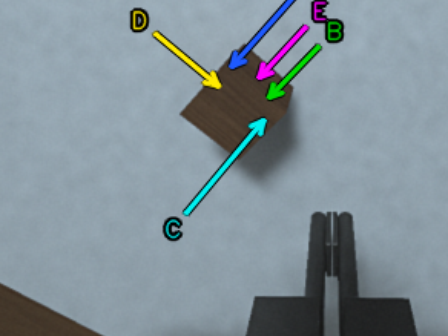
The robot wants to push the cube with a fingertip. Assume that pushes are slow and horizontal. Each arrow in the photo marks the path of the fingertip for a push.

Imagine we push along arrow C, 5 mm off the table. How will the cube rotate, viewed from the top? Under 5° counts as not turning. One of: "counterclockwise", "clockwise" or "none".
counterclockwise

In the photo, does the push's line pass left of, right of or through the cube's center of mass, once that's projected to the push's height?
Right of it

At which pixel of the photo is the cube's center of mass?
(241, 99)

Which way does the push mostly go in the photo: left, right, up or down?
up

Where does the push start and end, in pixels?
From (186, 213) to (263, 120)
